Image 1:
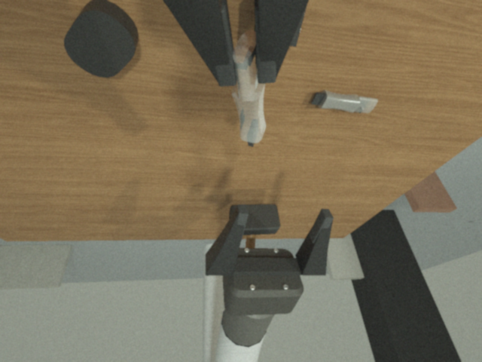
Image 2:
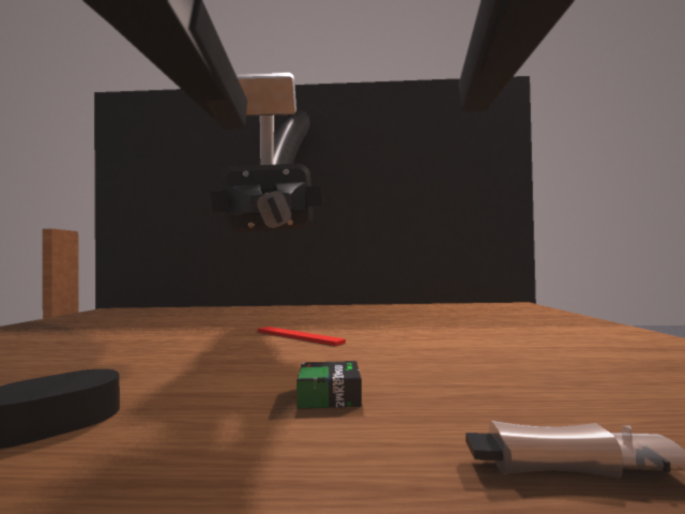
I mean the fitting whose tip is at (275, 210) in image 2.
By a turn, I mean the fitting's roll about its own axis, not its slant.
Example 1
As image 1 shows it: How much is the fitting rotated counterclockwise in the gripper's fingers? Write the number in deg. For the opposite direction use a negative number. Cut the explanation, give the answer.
-18
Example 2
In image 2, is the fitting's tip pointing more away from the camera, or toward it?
Toward
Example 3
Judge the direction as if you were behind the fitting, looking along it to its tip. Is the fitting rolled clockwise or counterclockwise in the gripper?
Clockwise
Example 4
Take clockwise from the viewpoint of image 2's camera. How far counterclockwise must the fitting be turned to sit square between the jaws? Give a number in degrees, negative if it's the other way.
-18
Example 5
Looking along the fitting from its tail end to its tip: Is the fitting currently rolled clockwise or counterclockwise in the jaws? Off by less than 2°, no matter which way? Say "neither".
Clockwise
